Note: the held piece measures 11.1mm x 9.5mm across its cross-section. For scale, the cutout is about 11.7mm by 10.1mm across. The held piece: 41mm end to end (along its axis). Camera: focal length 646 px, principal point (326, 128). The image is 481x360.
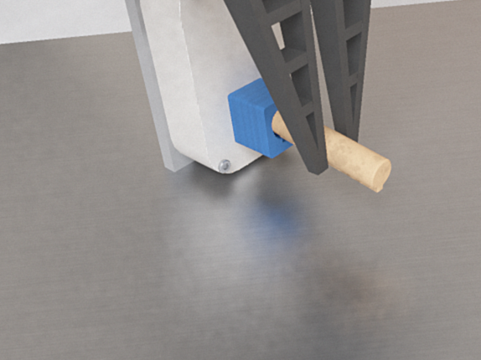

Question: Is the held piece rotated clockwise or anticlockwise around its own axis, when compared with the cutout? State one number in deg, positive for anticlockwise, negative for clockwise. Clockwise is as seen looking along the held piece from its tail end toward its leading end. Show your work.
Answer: Across its leading end, its midline runs from (272, 124) to (290, 113)
Matched to the cutout, that would run from (271, 124) to (290, 113)
So it's rolled about 2° anticlockwise
=> 2
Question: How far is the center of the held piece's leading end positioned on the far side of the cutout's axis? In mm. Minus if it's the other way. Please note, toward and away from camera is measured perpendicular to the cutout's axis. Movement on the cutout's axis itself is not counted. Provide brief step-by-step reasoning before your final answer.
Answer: Leading end at (281, 118), cutout at (284, 124)
Gap along the axis ≈ 5.3 mm
Pushed straight in, it lands at (269, 114)
Its miss has a component of 17.2 px nearer to the camera
Scale that way ≈ 1.98 px/mm
Offset = 17.2 / 1.98 = 8.7 mm
=> -8.7
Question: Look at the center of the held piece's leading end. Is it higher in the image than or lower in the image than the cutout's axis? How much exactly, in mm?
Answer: Higher, 1.3 mm
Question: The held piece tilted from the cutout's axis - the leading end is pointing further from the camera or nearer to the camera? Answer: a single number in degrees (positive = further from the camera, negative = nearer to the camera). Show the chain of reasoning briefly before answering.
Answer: If it were straight, the held piece would be seen about 50° from end-on
It's seen about 54° from end-on
Its tail end leans 54 - 50 = 4° further from the camera, so its leading end points nearer to the camera
=> -4
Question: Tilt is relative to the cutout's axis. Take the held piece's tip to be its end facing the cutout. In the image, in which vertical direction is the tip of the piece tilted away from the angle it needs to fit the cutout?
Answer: Up
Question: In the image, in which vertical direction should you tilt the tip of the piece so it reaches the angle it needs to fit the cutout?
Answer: Down
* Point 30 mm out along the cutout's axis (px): (353, 151)
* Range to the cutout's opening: 21.8 cm
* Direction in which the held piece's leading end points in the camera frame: [-0.75, -0.40, 0.53]
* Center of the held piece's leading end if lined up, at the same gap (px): (295, 128)
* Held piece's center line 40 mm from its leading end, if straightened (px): (381, 157)
